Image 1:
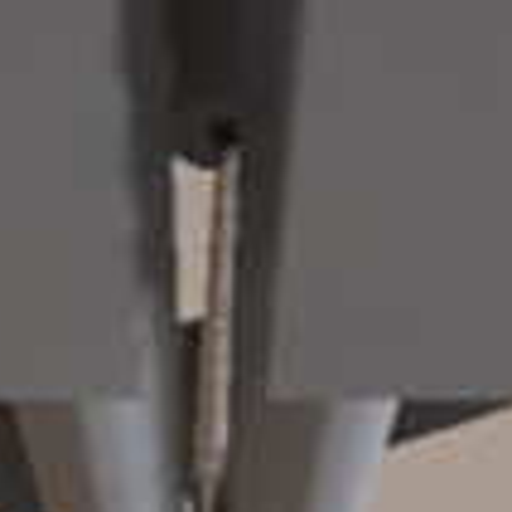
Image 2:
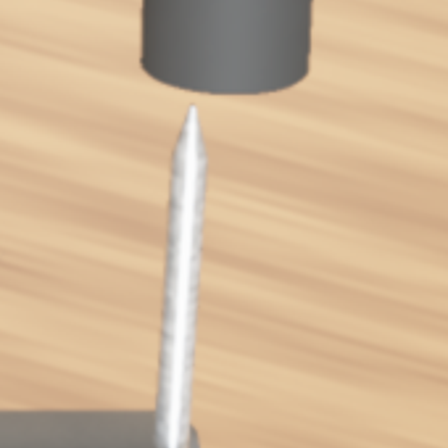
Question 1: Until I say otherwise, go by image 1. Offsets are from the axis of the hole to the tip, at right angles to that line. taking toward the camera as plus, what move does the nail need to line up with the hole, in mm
-2.6 mm
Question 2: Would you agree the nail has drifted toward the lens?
Yes
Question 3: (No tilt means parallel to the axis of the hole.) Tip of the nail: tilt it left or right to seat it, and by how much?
Left by 3.5°
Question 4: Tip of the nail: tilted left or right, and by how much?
Right by 3.5°
